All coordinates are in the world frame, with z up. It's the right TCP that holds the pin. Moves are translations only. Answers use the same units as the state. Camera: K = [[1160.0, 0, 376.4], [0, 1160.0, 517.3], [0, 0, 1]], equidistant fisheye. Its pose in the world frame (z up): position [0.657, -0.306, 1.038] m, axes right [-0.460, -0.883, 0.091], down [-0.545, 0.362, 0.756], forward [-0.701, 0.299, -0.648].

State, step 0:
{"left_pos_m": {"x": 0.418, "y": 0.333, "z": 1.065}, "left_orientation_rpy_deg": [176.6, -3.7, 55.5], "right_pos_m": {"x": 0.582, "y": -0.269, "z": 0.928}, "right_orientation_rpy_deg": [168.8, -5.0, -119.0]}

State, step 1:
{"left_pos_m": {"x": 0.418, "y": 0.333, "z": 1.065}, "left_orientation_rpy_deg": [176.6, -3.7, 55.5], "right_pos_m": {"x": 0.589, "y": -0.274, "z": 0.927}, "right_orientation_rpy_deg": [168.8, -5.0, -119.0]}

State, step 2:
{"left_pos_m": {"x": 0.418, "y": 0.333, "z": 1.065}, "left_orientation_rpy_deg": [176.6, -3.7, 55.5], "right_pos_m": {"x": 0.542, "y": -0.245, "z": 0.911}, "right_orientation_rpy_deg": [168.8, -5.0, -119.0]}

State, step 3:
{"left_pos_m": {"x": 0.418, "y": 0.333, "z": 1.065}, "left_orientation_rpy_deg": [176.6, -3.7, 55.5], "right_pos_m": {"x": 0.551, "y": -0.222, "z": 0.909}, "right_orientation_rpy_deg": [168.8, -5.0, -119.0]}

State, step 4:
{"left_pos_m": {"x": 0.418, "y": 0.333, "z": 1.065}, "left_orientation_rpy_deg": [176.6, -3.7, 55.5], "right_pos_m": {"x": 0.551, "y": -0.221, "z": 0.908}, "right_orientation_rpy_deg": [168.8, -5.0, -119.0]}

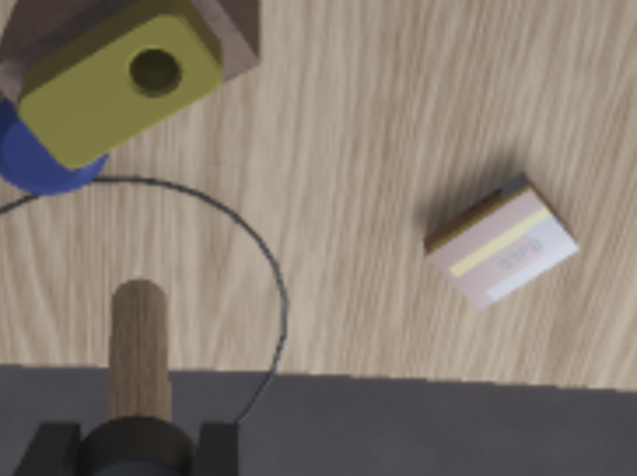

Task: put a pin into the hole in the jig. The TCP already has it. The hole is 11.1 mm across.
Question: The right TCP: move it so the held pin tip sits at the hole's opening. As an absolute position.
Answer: {"x": 0.566, "y": -0.230, "z": 0.845}
